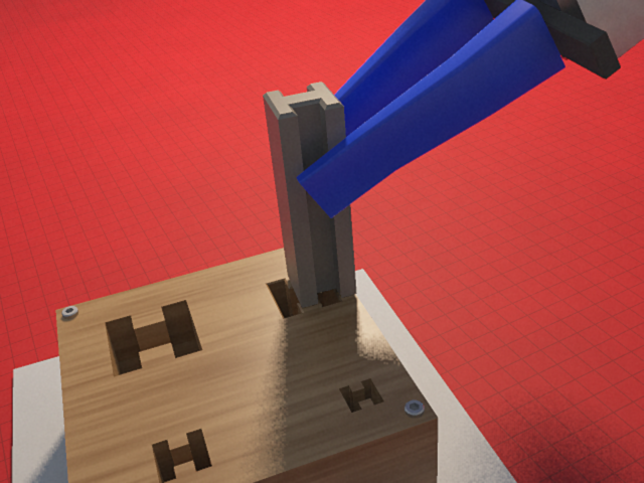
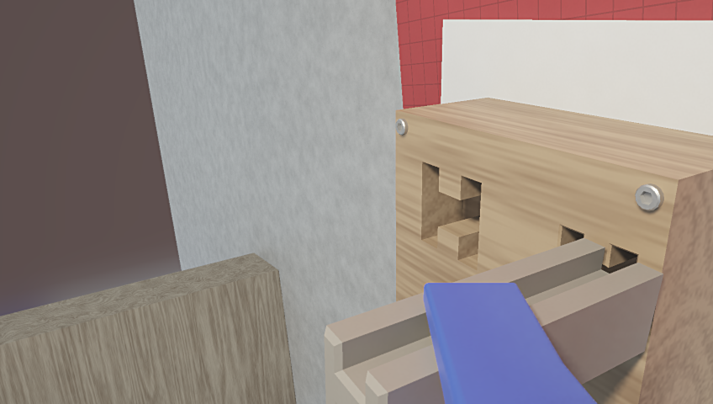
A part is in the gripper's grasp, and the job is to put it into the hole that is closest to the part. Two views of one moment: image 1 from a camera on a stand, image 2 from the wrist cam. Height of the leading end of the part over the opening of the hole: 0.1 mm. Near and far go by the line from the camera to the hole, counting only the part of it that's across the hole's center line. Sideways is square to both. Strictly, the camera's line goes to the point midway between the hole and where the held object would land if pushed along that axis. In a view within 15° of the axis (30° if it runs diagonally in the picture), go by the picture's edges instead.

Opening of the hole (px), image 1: (303, 292)
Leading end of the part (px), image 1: (321, 286)
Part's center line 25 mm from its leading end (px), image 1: (316, 234)
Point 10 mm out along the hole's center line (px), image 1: (300, 271)
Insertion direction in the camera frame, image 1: [0.08, 0.82, 0.56]
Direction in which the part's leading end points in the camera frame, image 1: [0.08, 0.82, 0.56]
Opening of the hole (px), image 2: (590, 279)
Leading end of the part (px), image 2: (616, 291)
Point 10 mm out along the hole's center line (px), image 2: (565, 289)
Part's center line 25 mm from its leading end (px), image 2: (549, 320)
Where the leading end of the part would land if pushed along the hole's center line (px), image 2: (616, 291)
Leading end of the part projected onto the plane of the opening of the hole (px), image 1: (321, 286)
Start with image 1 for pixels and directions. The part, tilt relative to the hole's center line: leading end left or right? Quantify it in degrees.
0 degrees
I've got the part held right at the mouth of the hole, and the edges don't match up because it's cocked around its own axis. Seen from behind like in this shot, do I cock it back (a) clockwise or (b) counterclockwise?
b
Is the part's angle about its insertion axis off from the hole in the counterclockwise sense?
No.
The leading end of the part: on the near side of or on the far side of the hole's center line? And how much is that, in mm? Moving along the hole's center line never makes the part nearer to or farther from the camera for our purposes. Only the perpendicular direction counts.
1.9 mm to the far side
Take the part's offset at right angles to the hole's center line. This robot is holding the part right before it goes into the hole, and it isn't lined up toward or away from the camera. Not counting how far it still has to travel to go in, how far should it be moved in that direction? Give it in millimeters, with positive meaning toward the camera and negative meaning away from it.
+1.9 mm
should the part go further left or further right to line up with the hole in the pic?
further left
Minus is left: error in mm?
7.5 mm
